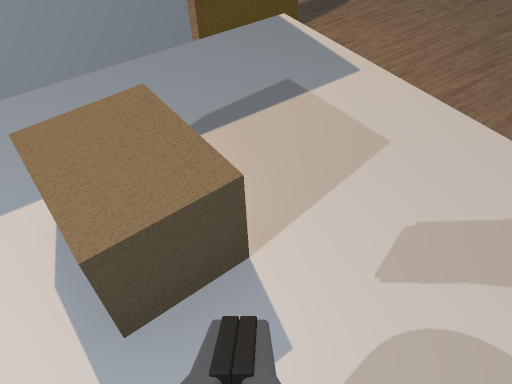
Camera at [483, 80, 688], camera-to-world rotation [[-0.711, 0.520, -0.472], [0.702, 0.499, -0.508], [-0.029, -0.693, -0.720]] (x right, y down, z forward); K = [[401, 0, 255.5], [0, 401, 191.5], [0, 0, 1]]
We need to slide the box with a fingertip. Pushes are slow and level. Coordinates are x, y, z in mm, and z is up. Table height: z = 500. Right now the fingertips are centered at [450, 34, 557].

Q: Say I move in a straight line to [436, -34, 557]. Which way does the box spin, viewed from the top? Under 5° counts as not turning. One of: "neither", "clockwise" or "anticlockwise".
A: neither

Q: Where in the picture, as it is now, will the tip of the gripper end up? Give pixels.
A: [156, 213]

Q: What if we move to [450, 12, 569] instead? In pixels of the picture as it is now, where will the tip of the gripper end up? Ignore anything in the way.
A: [192, 282]

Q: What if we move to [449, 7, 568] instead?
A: [188, 274]

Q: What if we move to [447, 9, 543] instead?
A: [204, 309]

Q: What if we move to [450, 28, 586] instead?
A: [219, 287]

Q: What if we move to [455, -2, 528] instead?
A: [178, 321]

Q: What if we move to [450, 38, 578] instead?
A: [244, 322]

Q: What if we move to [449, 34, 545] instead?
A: [245, 355]
